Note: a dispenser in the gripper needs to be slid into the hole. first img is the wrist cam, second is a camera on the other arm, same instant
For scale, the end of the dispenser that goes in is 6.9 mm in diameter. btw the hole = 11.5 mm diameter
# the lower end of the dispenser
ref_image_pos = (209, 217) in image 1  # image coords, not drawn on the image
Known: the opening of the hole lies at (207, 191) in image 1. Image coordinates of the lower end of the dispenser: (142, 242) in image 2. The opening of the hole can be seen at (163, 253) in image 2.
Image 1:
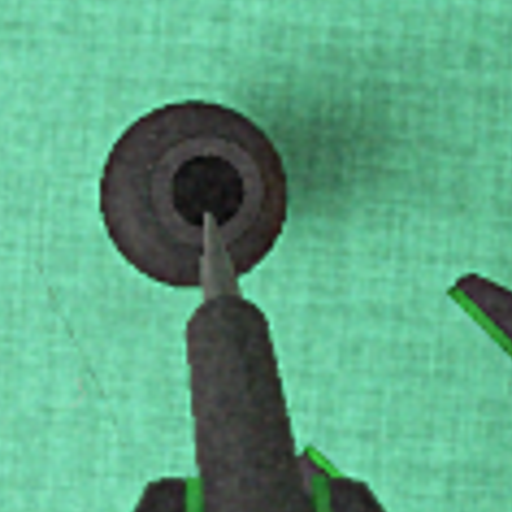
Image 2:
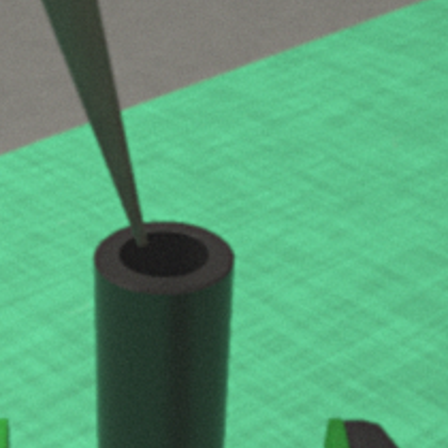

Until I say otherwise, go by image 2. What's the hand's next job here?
Swing the dispenser's tail end 12° right and 13° away from the camera, pivoting on its tip. Move the dispenser 3 mm right and 3 mm away from the camera. Then push it straight in.
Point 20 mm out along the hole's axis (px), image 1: (213, 189)
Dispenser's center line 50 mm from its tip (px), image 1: (229, 348)
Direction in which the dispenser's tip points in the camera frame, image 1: [-0.01, -0.45, 0.89]
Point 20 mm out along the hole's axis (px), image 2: (166, 107)
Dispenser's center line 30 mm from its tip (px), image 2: (83, 43)
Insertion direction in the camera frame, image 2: [0.03, 0.81, 0.58]
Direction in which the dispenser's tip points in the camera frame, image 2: [0.25, 0.64, 0.72]
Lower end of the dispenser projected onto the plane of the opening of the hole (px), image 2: (142, 265)
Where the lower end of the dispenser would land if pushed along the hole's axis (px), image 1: (207, 216)
